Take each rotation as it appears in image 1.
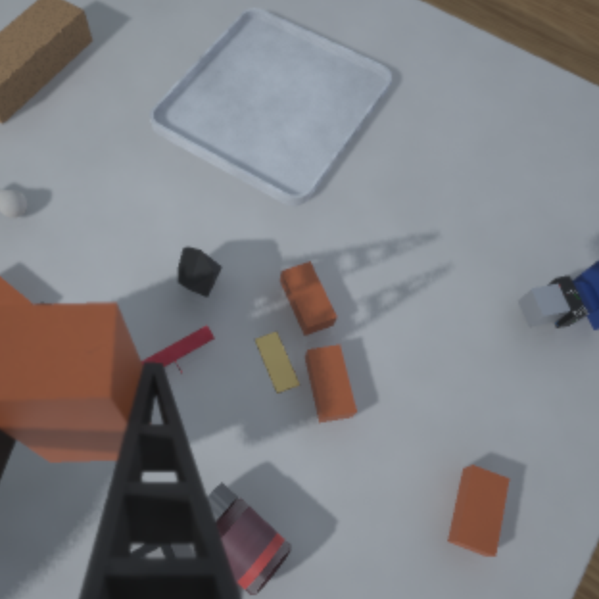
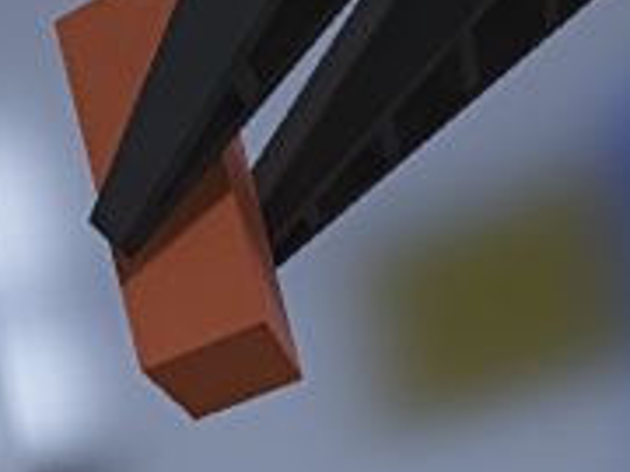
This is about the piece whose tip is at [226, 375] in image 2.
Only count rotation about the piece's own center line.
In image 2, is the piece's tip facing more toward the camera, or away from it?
Toward
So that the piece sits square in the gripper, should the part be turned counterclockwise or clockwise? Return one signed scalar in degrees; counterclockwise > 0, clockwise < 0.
-1.9
